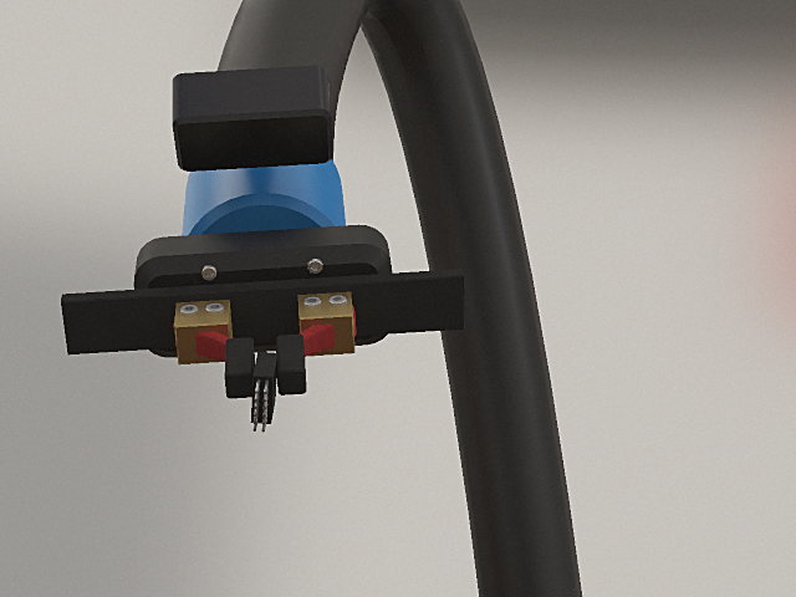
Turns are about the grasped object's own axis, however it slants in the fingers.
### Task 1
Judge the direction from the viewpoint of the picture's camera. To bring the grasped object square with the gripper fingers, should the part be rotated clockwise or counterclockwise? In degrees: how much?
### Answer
6 degrees counterclockwise
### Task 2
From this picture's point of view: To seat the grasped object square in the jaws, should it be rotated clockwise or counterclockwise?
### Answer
Counterclockwise
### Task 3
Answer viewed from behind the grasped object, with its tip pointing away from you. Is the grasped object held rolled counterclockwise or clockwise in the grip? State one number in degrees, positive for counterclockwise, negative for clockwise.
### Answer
6
